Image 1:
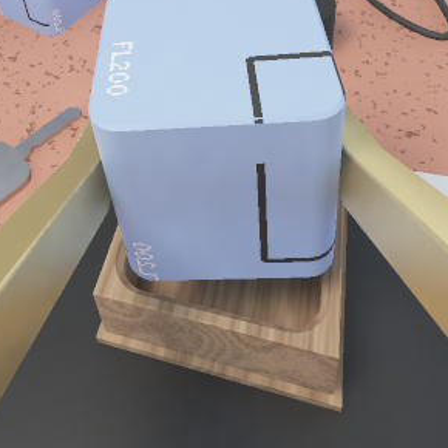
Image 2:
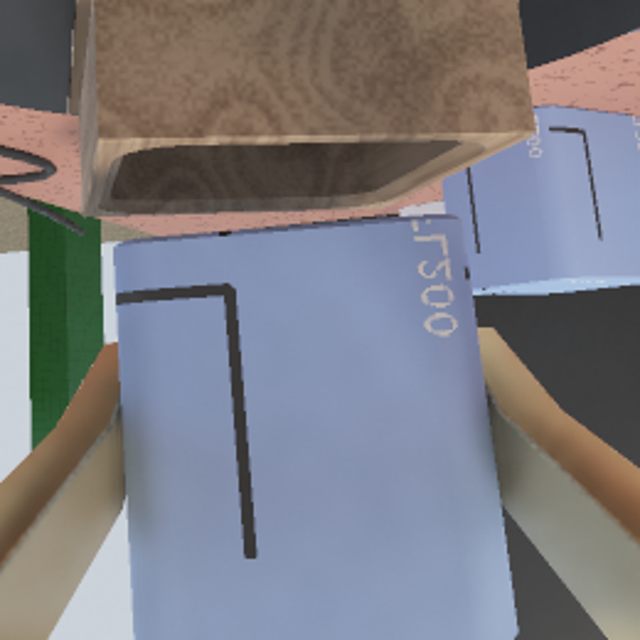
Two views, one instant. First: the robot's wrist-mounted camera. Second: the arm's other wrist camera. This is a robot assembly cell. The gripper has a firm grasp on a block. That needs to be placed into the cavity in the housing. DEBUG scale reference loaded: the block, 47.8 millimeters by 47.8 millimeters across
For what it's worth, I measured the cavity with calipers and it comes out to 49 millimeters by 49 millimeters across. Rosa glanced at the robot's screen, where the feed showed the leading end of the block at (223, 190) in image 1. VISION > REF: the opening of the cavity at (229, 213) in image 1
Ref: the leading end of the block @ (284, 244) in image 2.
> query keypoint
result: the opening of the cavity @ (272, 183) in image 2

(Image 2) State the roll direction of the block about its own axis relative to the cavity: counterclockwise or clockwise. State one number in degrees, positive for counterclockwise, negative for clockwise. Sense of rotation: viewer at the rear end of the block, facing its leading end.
14
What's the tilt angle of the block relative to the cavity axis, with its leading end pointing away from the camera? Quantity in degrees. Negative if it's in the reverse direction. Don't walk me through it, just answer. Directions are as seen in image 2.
-1
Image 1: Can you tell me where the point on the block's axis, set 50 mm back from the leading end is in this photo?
(209, 43)
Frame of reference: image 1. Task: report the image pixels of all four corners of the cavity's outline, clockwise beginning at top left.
(166, 129), (329, 155), (318, 331), (115, 280)
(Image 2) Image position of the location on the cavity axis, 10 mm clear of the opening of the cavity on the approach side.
(276, 246)
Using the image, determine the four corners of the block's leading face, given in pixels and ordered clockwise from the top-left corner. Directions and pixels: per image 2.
(110, 240), (464, 211), (415, 247), (157, 267)
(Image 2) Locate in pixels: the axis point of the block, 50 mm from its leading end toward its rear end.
(316, 590)
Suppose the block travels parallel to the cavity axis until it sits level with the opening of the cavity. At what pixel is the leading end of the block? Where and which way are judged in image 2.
(279, 182)
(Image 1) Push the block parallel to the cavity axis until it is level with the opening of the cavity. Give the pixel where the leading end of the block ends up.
(225, 212)
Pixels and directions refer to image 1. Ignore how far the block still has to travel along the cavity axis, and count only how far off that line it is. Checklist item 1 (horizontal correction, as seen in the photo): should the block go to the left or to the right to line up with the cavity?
Right
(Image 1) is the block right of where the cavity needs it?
no
